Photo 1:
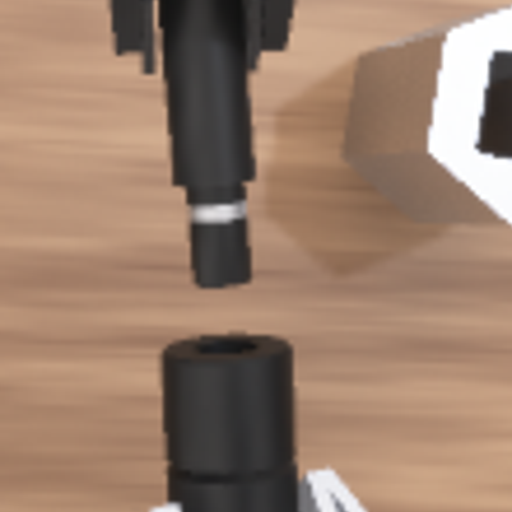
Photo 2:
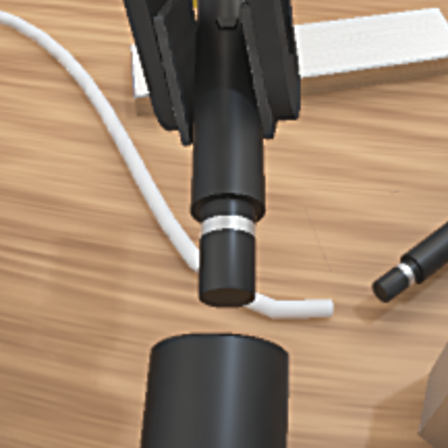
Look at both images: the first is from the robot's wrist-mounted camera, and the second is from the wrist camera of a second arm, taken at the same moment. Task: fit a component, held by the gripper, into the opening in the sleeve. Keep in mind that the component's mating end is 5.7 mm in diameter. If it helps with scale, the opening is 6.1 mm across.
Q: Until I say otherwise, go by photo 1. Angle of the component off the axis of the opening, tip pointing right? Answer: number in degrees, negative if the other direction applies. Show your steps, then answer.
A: Tip at (223, 282)
20 mm back along its center line: (205, 70)
If it were straight, that would be at (213, 70)
The difference has a component of 7.8 px left
At about 10.79 px/mm, that's 7.8 / 10.79 = 0.7 mm
Its back end leans asin(0.7 / 20) = 2° that way, so its tip points right
So: 2

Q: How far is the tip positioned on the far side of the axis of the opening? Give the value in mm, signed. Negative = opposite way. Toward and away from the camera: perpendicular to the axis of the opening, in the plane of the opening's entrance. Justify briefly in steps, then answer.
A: Photo 1: tip at (223, 282), opening at (226, 346)
Photo 2: tip at (227, 298), opening at (220, 352)
Let g be the gap along the axis, d the offset away from photo 1's camera, and s the offset to the right in photo 1
s ≈ 0.0 mm
In photo 1 it looks 6.1 mm out along the axis: 0.98 g + 0.21 d = 6.1
In photo 2 it looks 5.3 mm out along the axis: 0.96 g - 0.28 d + 0.08 s = 5.3
Solving: g = 5.9 mm, d = 1.4 mm
So: 1.4
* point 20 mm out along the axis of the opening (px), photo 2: (229, 169)
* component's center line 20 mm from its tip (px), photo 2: (228, 131)
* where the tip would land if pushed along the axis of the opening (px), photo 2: (223, 356)
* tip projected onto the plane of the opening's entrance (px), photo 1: (225, 343)

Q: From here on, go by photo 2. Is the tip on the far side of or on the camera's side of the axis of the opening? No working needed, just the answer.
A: far side

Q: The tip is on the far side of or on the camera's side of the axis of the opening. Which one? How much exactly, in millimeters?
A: 1.4 mm to the far side
